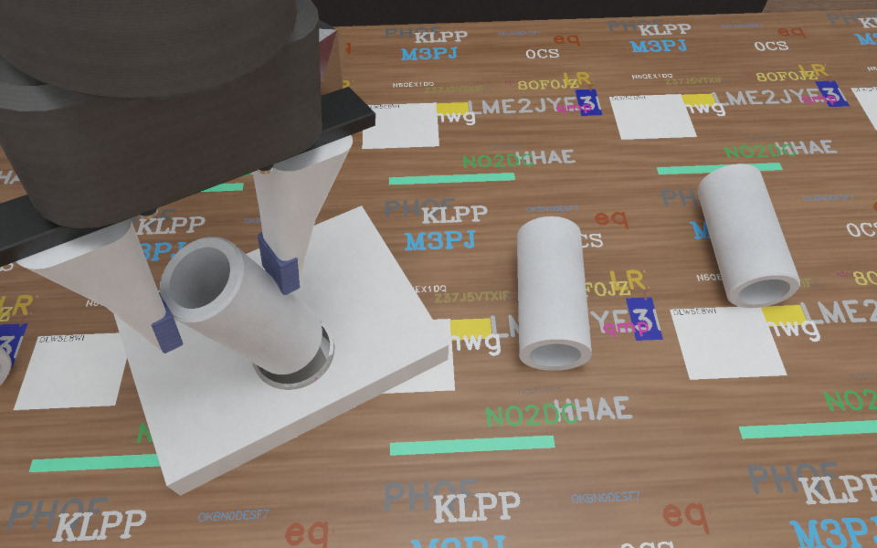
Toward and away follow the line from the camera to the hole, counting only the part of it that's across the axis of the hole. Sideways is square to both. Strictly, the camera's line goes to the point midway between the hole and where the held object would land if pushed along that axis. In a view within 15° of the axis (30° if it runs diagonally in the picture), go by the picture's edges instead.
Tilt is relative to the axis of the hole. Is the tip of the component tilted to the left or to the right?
The tip is tilted to the right.
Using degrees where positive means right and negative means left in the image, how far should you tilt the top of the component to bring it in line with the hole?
16°
